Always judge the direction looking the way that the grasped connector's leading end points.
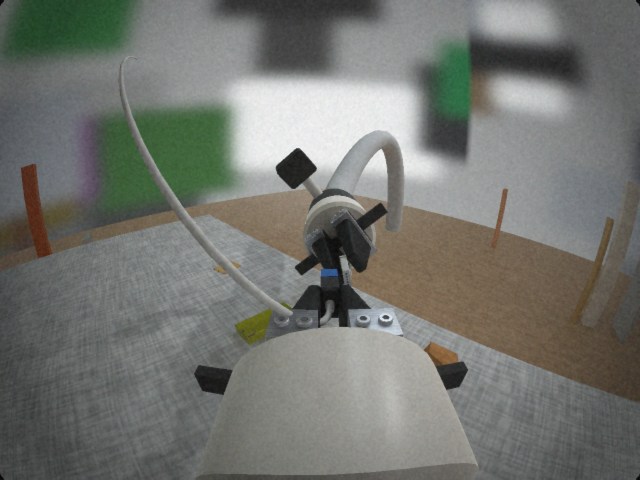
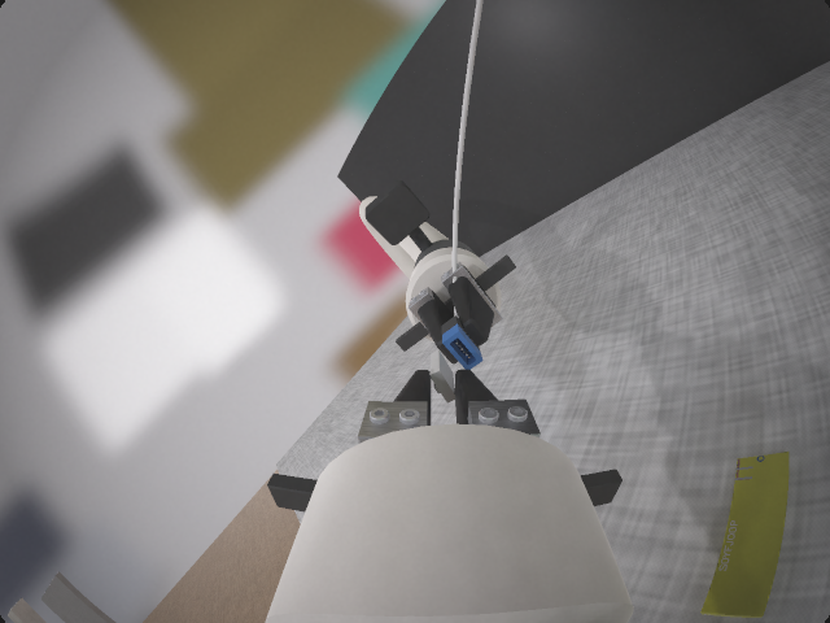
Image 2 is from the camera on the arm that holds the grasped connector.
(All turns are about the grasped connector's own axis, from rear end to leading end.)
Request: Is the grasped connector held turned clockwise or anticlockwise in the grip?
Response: Anticlockwise
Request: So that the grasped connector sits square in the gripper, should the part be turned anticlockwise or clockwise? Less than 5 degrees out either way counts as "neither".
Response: Clockwise
